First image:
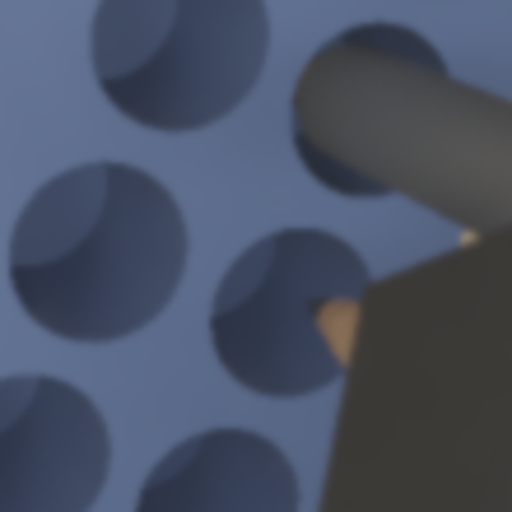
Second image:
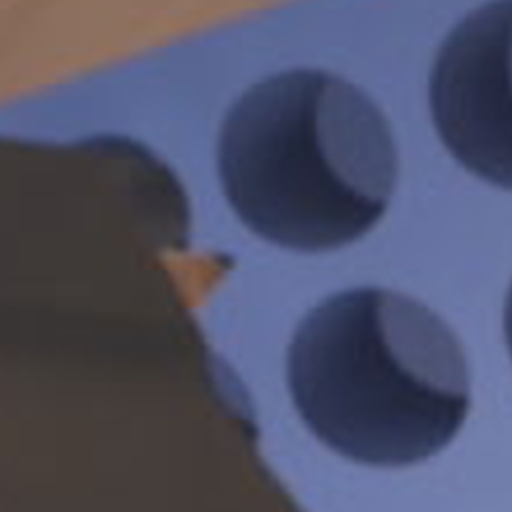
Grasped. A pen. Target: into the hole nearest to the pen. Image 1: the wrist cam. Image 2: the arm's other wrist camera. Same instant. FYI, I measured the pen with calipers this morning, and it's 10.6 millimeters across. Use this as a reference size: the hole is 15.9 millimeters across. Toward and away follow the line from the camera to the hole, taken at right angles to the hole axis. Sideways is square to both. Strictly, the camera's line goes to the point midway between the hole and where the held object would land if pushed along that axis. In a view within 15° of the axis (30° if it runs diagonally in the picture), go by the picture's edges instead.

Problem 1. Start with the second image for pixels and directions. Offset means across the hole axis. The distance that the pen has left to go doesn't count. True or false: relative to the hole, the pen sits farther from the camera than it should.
True
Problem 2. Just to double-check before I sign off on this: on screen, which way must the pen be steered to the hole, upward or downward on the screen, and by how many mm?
Upward, 5 mm
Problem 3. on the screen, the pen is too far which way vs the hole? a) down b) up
a
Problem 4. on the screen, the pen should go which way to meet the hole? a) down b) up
b
